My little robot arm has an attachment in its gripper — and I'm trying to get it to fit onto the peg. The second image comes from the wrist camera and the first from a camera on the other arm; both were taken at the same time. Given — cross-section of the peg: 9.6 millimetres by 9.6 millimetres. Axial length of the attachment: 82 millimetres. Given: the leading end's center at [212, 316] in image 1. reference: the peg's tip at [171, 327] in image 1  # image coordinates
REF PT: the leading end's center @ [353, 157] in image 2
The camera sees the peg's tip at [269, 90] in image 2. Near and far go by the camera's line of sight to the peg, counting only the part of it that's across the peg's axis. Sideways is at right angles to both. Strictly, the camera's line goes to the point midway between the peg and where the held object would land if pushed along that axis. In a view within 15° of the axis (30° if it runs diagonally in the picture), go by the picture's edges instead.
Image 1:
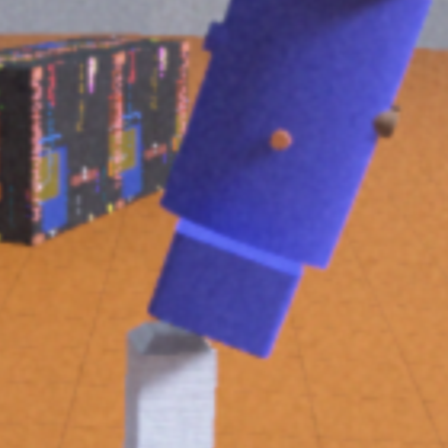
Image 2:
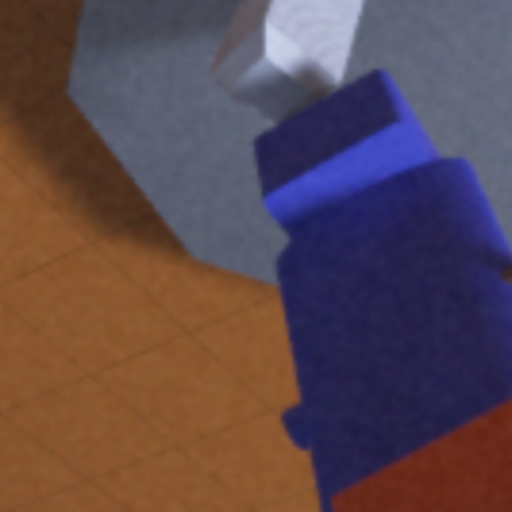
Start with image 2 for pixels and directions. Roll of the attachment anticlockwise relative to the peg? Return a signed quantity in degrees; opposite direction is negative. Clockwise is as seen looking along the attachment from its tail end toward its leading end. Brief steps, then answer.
Across its leading end, its midline runs from [289, 193] to [418, 120]
Matched to the peg, that would run from [306, 208] to [403, 104]
So it's rolled about 19° clockwise
So: -19
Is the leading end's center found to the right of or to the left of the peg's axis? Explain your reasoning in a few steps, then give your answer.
Leading end at [353, 157], peg at [269, 90]
Gap along the axis ≈ 4.2 mm
Pushed straight on, it lands at [359, 133]
Its miss has a component of 98.2 px to the right
Scale that way ≈ 10.05 px/mm
Offset = 98.2 / 10.05 = 9.8 mm
So: Right
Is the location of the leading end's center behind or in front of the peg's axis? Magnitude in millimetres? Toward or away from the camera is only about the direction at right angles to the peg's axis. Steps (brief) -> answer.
Image 2: leading end at [353, 157], peg at [269, 90]
Image 1: leading end at [212, 316], peg at [171, 327]
Let g be the gap along the axis, d the offset away from image 2's camera, and s the offset to the right in image 2
s ≈ 9.8 mm
In image 2 it looks 3.2 mm out along the axis: 0.57 g + 0.82 d - 0.06 s = 3.2
In image 1 it looks 1.5 mm out along the axis: 0.96 g - 0.18 d - 0.22 s = 1.5
Solving: g = 4.1 mm, d = 1.7 mm
So: 1.7 mm behind
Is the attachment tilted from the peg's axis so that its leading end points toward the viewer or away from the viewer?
Away
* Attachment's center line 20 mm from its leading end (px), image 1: [269, 164]
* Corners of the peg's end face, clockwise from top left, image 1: [145, 321], [187, 320], [198, 333], [154, 334]
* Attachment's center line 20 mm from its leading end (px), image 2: [391, 274]
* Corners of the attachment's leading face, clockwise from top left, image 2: [247, 139], [382, 62], [451, 173], [328, 242]
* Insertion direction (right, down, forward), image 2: [0.02, -0.68, 0.73]
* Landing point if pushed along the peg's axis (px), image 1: [210, 350]
